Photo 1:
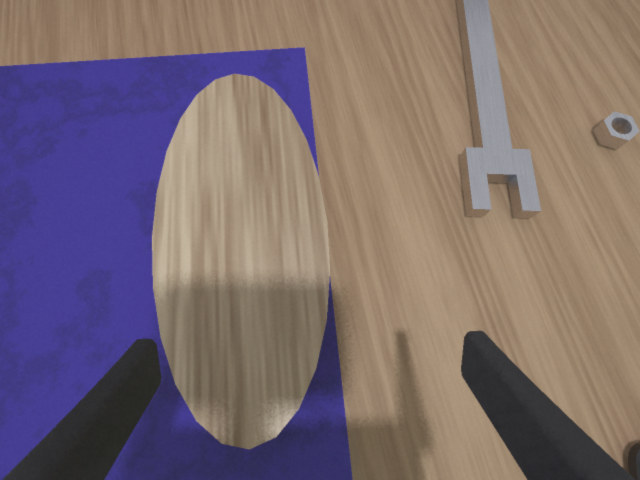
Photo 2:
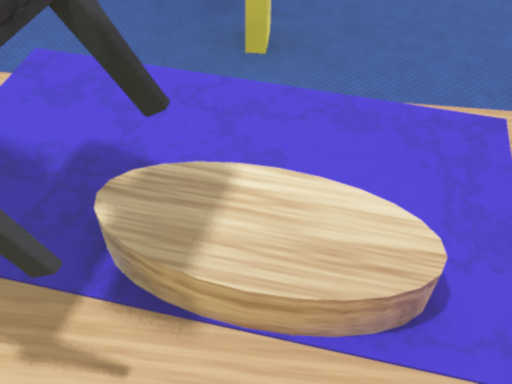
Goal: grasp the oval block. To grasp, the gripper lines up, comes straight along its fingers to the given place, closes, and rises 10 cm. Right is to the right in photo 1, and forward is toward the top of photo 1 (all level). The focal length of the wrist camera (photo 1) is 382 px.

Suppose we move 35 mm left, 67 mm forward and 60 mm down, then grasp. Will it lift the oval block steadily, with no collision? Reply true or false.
true

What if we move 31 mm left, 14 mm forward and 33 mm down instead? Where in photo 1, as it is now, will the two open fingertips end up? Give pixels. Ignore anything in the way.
(118, 327) and (352, 321)

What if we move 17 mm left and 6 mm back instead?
(99, 381) and (409, 373)

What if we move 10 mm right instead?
(190, 361) and (492, 353)

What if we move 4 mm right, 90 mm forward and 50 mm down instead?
(228, 180) and (412, 178)

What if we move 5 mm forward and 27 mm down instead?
(187, 351) and (435, 345)

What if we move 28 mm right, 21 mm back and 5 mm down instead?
(249, 434) and (554, 425)

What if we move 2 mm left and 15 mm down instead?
(170, 362) and (441, 355)
